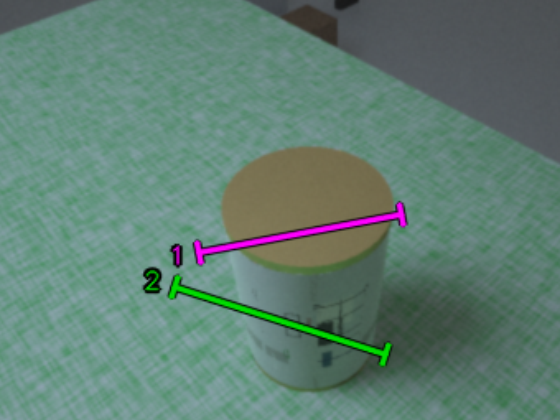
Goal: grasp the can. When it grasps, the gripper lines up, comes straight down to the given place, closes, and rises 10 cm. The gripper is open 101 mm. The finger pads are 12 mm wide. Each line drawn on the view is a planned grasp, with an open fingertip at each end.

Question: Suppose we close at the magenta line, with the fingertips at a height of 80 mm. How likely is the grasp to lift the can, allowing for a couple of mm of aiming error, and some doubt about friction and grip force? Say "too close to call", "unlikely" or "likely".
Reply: likely
